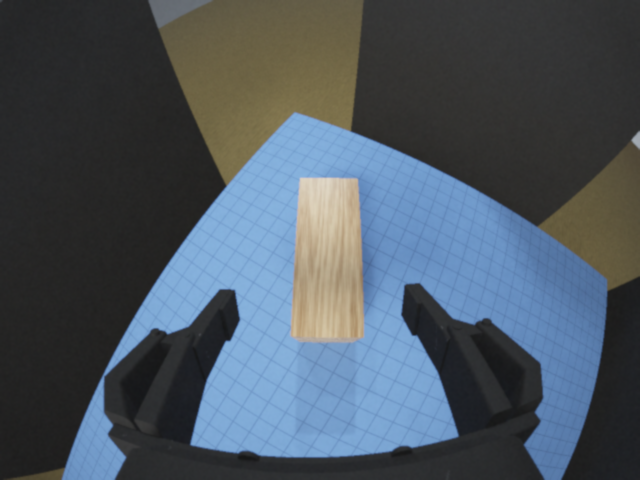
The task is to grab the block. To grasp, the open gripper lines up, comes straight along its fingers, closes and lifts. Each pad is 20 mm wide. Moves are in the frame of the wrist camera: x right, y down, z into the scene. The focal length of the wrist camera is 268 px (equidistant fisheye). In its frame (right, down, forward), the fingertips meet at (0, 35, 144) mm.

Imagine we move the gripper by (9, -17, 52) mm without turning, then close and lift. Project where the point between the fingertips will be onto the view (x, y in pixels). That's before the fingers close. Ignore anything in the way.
(332, 265)

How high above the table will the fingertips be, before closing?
97 mm

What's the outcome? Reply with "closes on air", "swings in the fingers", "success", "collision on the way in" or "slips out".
closes on air

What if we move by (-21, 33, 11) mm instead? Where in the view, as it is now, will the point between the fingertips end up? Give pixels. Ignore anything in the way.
(285, 351)

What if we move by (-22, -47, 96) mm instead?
(295, 226)

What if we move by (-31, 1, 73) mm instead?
(282, 284)

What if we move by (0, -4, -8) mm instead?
(320, 301)
